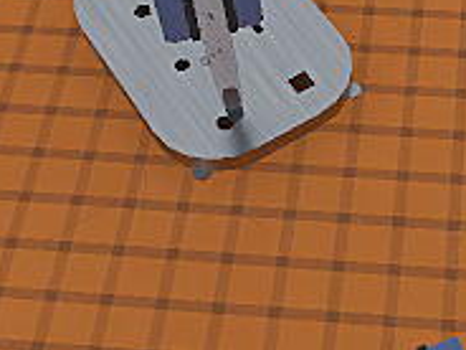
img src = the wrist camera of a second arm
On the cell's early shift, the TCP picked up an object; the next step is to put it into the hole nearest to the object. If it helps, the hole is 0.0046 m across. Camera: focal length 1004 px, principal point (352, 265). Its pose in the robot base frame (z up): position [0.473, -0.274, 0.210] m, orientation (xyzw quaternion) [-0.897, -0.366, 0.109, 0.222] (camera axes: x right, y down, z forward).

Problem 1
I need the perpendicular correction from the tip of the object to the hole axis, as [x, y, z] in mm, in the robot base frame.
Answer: [-1.6, -2.6, 0.0]
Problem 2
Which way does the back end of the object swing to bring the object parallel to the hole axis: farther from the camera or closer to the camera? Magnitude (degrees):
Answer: 4.7° farther
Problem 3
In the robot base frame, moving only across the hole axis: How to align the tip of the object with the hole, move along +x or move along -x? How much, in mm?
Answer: 1.6 mm -x
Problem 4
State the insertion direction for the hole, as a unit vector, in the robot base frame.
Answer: [0.00, 0.00, -1.00]
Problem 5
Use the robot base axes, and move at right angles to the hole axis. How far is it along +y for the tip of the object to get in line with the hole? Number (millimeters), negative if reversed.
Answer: -2.6
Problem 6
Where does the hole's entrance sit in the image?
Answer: (225, 122)
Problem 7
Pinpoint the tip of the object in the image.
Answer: (235, 114)
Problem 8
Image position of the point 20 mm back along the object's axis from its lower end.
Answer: (224, 68)
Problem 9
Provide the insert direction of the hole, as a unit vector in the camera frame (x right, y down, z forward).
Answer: [0.03, 0.48, 0.88]
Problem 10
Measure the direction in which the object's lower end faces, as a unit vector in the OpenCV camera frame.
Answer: [0.03, 0.40, 0.91]
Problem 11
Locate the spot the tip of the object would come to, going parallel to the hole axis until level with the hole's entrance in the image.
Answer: (236, 120)
